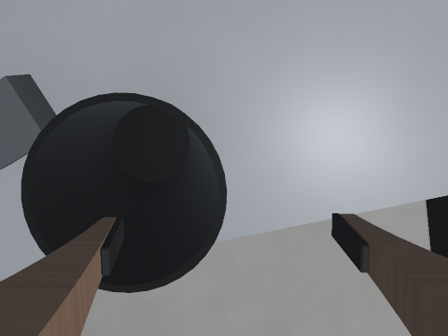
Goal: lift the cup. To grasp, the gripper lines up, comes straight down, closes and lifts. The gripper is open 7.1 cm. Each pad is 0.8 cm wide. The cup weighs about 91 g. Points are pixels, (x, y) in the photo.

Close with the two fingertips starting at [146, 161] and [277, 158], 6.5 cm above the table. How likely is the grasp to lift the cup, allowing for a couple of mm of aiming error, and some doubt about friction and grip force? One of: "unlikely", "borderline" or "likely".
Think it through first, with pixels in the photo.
Way in: clear.
The fingers overlap it by 4.9 cm from their tips.
Width at the pads: 0.7 cm
Once gripped, the pads press on it about 5° from head-on.
Weight: about 91 g
Center of mass: [141, 161], 3.9 cm horizontally from the middle of where it's gripped
The pads can hold that.
Answer: likely
